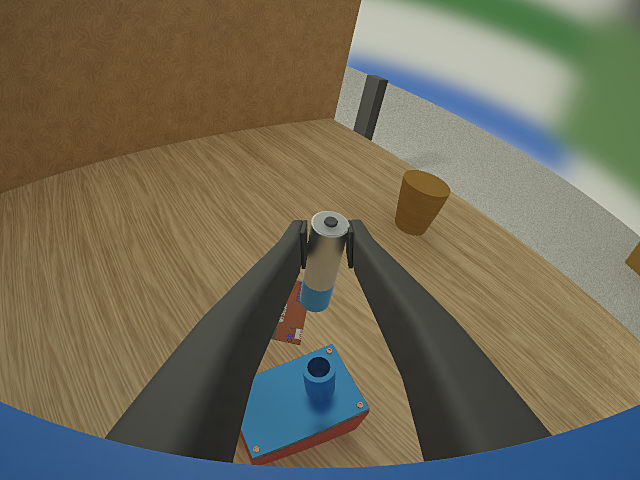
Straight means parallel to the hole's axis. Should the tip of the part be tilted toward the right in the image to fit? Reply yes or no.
yes
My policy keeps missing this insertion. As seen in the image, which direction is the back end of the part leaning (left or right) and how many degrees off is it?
Right, 8 degrees
